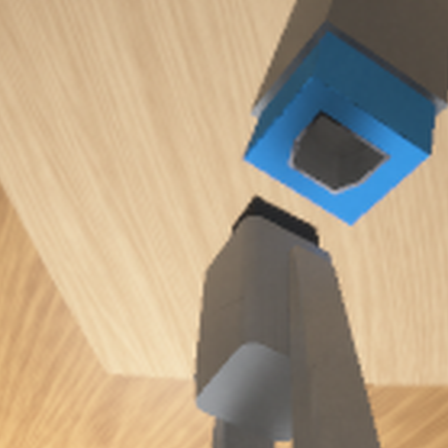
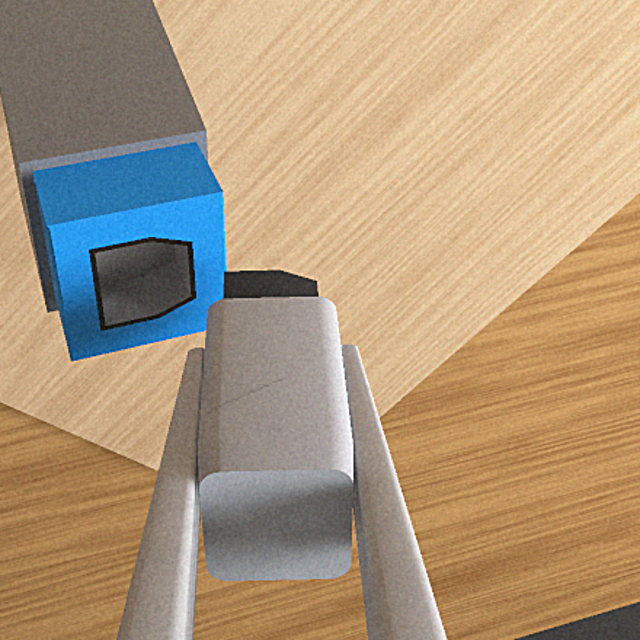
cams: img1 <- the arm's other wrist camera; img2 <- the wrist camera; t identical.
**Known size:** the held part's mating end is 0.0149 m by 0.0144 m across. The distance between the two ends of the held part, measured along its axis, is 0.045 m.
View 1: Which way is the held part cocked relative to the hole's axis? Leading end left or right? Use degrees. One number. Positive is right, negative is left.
-11
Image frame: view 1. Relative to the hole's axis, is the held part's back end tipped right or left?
Right
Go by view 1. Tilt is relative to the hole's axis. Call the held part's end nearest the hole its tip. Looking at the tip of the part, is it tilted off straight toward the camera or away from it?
Away
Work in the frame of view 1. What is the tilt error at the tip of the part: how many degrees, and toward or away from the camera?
15° away from the camera
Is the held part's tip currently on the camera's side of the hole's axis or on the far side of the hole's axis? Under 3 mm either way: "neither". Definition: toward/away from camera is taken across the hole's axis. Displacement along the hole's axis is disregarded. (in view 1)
Far side
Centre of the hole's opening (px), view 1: (333,157)
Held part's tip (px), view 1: (267,235)
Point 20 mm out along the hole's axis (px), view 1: (314,228)
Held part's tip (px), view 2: (271,308)
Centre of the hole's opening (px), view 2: (145,280)
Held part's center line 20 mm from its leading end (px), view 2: (273,391)
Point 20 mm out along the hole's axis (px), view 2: (176,363)
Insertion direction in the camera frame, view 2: [-0.32, -0.56, 0.77]
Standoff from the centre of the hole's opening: 0.011 m
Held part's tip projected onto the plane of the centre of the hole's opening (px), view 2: (250,267)
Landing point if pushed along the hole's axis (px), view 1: (279,199)
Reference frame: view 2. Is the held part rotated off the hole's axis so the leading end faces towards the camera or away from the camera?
Away
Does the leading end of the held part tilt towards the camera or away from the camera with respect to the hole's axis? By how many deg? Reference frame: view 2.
10° away
